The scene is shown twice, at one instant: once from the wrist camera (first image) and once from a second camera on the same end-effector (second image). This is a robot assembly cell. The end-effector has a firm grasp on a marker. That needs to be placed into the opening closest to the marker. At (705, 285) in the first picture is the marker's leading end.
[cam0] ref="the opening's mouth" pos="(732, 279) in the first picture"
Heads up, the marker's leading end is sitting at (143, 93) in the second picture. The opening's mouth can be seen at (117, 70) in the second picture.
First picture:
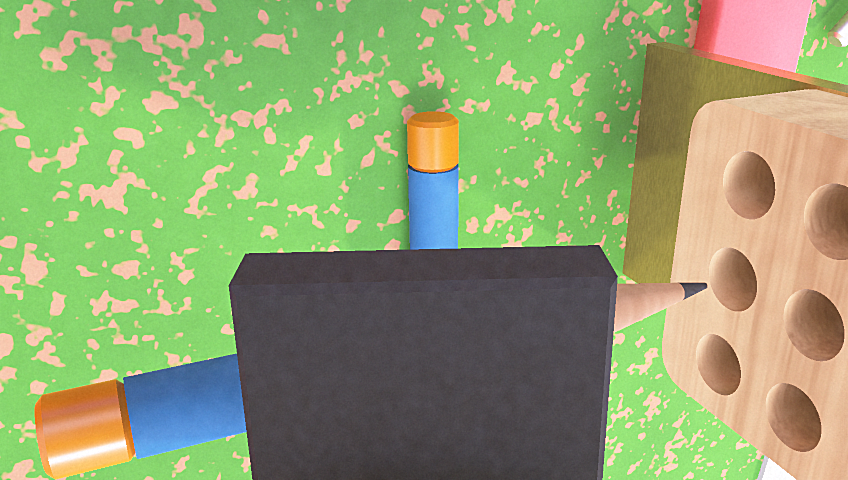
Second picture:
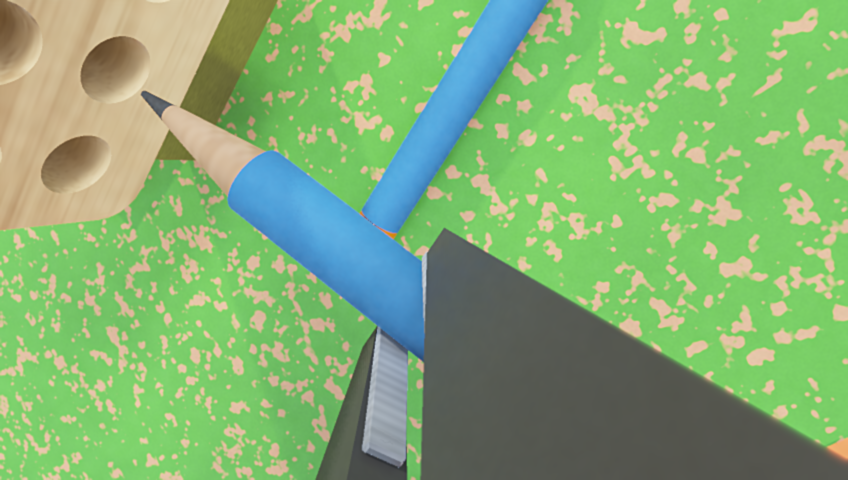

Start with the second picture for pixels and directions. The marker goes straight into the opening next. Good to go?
Yes. It's lined up and straight, so slide it straight in.
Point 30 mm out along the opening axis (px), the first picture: (606, 308)
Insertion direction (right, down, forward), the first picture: [0.92, -0.16, 0.36]
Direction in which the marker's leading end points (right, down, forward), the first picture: [0.92, -0.16, 0.36]
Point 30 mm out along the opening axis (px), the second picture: (242, 168)
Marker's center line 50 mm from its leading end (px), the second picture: (365, 266)
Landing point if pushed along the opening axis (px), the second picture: (115, 71)
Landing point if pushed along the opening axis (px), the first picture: (733, 279)
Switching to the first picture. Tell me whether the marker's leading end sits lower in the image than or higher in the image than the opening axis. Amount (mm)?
0.0 mm
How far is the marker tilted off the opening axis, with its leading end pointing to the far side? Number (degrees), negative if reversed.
0.0
